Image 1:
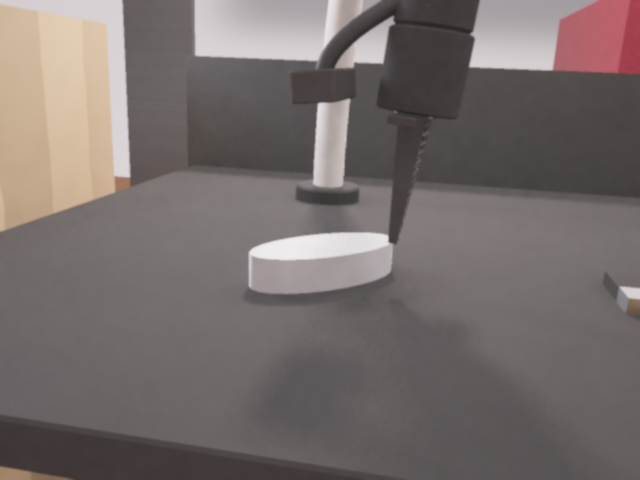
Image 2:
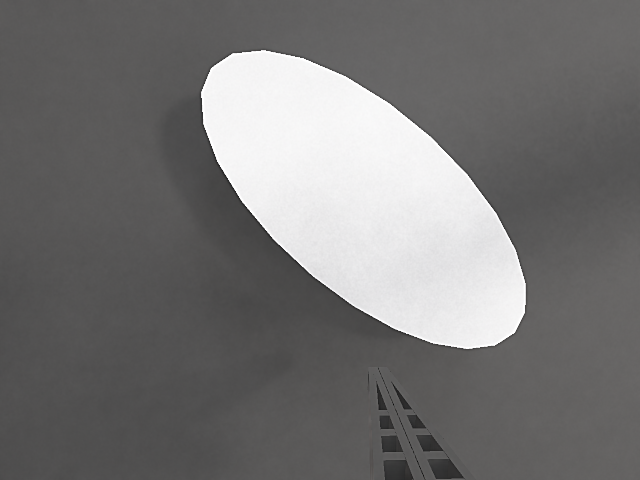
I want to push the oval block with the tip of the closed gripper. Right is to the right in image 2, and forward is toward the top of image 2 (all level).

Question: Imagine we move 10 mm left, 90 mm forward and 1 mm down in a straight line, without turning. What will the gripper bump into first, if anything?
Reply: Nothing
